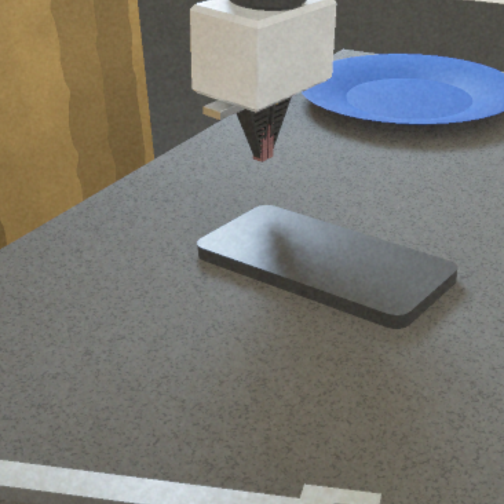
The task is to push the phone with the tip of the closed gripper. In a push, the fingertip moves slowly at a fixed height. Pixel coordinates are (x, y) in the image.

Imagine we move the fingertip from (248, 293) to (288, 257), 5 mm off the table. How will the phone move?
It slides, and turns clockwise by about 20° (seen from above).
